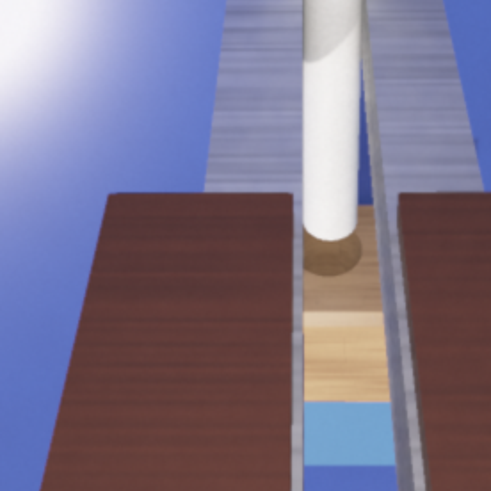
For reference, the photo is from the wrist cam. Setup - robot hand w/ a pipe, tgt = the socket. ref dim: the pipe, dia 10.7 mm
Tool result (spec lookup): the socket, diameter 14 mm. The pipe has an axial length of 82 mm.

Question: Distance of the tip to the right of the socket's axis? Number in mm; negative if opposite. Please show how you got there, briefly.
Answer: Tip at x=329, y=218, socket at x=327, y=248
Gap along the axis ≈ 7.1 mm
Pushed straight in, it lands at x=329, y=247
Its miss has a component of 2.3 px to the right
Scale that way ≈ 4.99 px/mm
Offset = 2.3 / 4.99 = 0.5 mm
Answer: 0.5

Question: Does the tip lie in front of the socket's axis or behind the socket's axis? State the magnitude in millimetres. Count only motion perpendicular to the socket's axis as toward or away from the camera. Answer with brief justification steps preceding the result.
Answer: Tip at x=329, y=218, socket at x=327, y=248
Gap along the axis ≈ 7.1 mm
Pushed straight in, it lands at x=329, y=247
Its miss has a component of 1.1 px away from the viewer
Scale that way ≈ 3.93 px/mm
Offset = 1.1 / 3.93 = 0.3 mm
Answer: 0.3 mm behind

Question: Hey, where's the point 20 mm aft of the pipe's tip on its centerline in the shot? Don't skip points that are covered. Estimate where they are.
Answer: x=330, y=135

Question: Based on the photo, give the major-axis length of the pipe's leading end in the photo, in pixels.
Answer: 54

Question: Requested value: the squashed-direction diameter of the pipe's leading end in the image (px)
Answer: 41

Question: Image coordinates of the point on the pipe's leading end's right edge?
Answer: x=356, y=219

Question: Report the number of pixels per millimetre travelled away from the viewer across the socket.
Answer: 3.9

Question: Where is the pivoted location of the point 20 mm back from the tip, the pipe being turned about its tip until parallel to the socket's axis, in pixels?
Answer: x=329, y=135

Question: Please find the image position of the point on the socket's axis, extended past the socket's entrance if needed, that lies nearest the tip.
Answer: x=327, y=219
